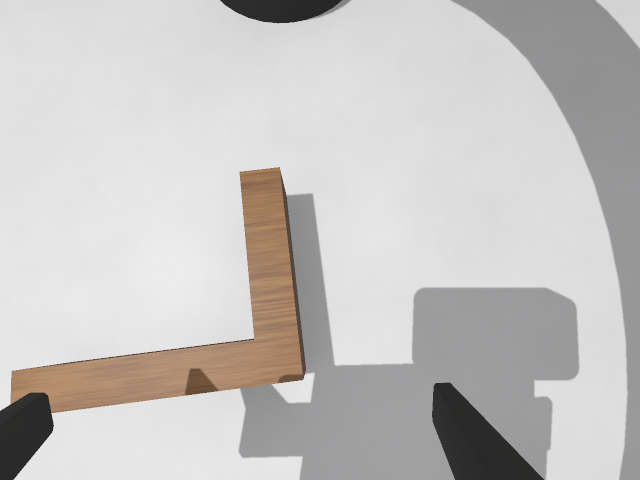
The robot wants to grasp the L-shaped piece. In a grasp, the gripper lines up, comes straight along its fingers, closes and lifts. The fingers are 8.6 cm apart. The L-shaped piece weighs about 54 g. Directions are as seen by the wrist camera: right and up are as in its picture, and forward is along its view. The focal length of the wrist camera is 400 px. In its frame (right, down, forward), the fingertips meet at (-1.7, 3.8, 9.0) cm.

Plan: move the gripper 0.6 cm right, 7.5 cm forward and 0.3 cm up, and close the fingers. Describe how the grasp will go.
A finger hits the L-shaped piece on the way in.

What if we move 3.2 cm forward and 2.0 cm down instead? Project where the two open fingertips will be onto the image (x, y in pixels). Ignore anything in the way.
(121, 431) and (403, 424)

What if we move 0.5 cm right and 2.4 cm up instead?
(74, 301) and (455, 293)

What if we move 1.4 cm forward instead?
(87, 387) and (417, 379)

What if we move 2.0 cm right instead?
(139, 410) and (519, 401)

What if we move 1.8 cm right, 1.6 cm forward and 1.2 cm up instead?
(160, 337) and (483, 330)

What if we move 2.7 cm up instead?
(51, 291) and (432, 282)
